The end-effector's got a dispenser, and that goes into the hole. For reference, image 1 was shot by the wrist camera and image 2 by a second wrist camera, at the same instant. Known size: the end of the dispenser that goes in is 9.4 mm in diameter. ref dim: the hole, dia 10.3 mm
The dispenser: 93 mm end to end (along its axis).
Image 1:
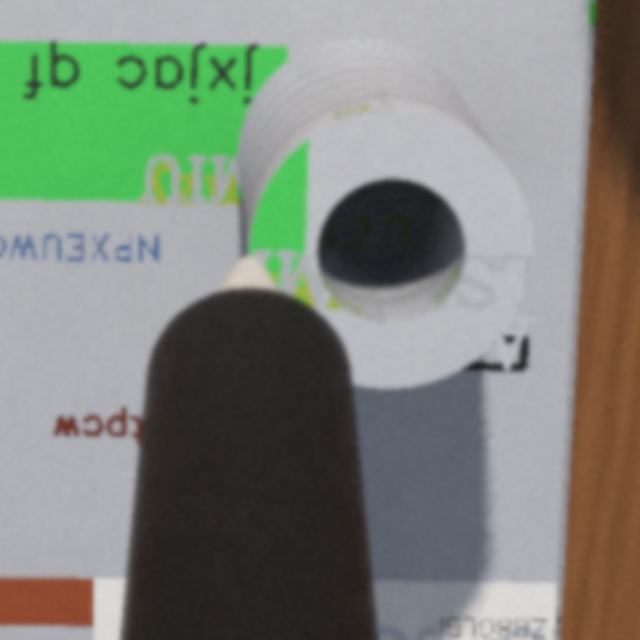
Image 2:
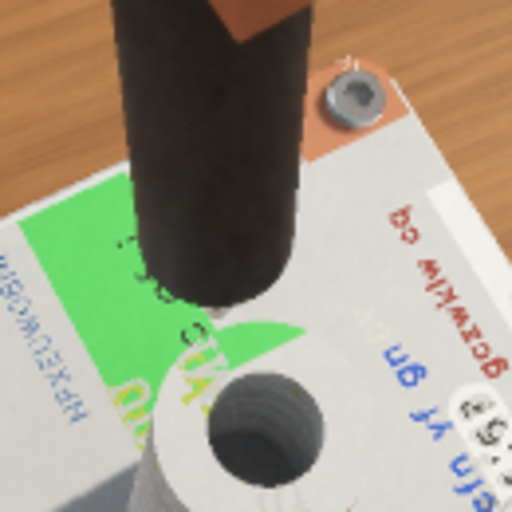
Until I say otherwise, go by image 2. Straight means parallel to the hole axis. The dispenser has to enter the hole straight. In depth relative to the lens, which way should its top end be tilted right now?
Away from the lens
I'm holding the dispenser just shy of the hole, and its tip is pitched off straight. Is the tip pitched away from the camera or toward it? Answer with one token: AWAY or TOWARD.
AWAY
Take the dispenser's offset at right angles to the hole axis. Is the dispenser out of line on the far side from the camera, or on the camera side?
On the far side from the camera, 6.5 mm.
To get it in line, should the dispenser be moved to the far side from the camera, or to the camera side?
To the camera side, 6.5 mm.
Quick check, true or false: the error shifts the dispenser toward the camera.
False
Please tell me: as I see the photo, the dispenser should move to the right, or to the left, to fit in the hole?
To the right
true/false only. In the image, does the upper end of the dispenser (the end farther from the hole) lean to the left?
true
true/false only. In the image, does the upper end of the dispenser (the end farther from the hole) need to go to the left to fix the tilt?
false
